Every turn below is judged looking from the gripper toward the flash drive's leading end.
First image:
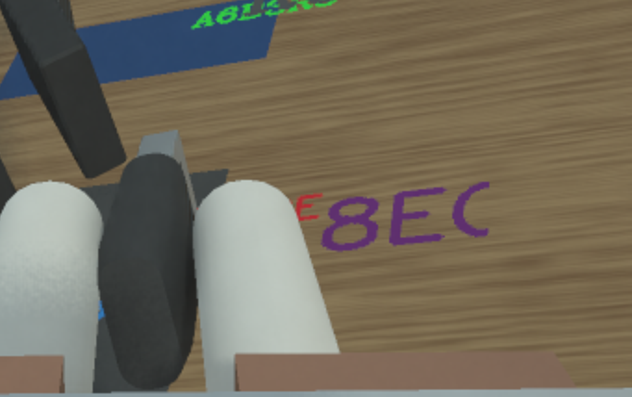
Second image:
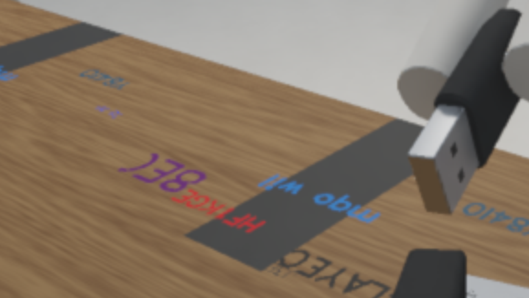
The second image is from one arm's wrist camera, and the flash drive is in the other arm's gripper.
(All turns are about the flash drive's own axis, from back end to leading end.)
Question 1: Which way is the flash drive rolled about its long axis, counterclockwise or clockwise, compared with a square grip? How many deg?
13° counterclockwise
